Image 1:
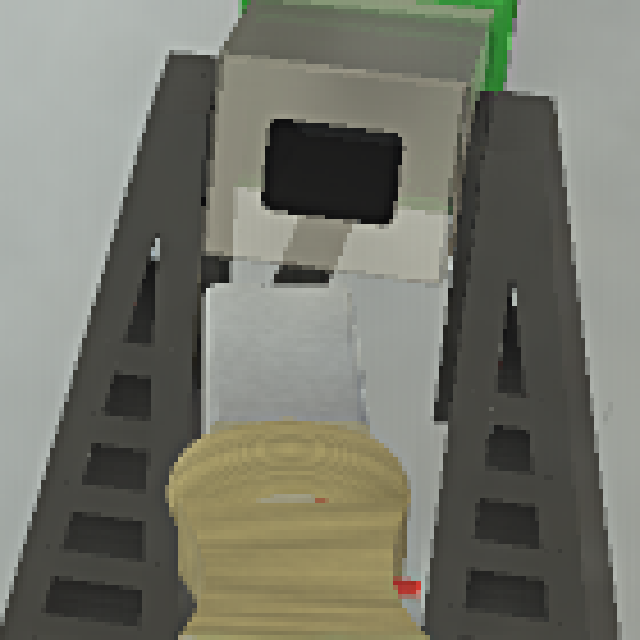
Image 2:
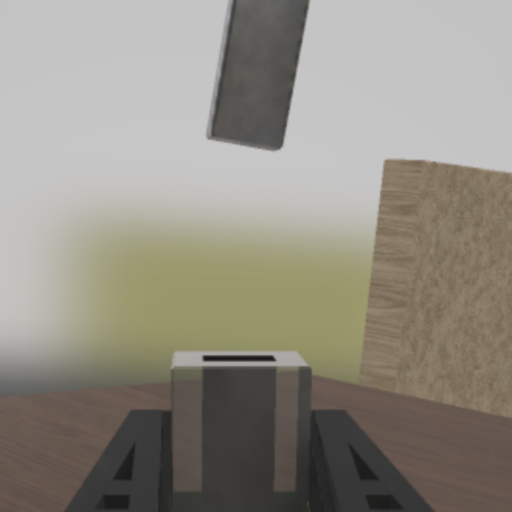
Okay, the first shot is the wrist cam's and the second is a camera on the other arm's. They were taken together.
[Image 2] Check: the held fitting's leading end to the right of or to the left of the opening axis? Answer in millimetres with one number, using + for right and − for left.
0
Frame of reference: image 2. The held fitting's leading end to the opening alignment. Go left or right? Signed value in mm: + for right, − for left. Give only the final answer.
0
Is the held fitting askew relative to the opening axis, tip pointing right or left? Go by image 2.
Left
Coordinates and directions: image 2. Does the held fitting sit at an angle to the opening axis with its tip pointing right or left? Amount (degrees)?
10° left
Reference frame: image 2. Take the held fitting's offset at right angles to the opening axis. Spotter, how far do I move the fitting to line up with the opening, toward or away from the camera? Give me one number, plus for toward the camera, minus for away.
-2 mm
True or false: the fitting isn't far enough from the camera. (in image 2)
True
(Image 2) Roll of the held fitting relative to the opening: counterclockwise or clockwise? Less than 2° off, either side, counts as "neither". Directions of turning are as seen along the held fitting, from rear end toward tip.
Counterclockwise
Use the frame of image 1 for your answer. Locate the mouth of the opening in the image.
(331, 172)
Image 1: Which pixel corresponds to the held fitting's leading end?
(276, 330)
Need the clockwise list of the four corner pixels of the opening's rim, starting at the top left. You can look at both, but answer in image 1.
(269, 117), (405, 134), (393, 227), (259, 210)
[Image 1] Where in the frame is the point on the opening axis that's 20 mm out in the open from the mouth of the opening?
(293, 262)
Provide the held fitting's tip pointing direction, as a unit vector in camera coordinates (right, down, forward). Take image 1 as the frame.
[0.04, -0.52, 0.85]
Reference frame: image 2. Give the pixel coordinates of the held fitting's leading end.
(243, 144)
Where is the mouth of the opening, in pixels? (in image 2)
(238, 358)
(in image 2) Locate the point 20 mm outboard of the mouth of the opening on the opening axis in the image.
(240, 204)
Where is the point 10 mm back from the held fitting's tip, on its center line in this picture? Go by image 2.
(257, 60)
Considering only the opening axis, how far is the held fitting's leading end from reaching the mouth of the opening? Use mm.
27 mm
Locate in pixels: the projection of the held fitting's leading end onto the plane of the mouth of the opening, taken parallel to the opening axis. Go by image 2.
(240, 360)
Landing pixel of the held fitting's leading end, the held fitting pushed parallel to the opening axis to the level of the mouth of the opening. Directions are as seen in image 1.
(329, 200)
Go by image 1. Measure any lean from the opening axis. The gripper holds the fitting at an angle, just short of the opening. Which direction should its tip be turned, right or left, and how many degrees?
Right, 9 degrees
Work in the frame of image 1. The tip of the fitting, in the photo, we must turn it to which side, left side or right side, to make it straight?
right
